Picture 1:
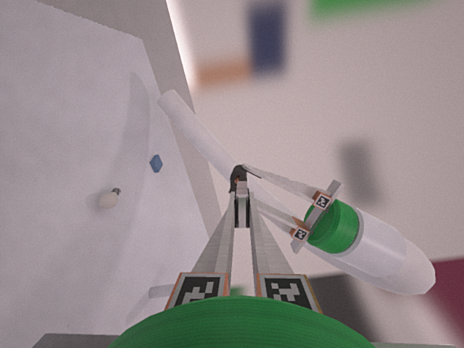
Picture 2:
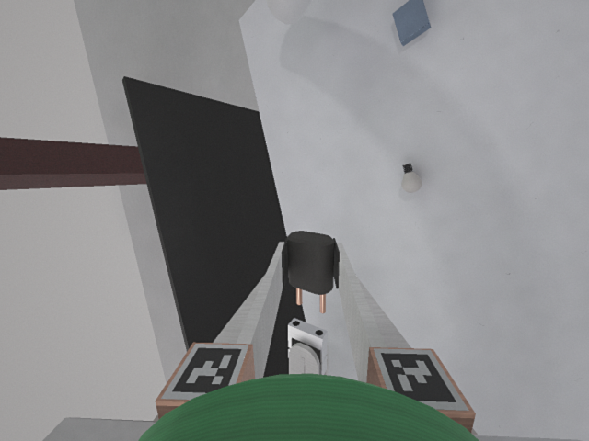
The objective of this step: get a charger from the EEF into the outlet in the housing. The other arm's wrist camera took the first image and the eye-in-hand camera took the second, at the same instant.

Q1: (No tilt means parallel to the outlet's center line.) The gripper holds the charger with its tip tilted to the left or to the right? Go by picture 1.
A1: The tip is tilted to the left.

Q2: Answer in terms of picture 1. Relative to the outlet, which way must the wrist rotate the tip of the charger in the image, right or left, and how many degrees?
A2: Right, 3 degrees

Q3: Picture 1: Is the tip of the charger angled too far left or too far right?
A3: Too far left

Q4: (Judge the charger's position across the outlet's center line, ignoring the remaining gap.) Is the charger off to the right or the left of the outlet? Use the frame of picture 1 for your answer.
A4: It's off to the left.

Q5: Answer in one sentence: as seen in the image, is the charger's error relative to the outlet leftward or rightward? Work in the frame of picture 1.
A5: Its error is leftward.
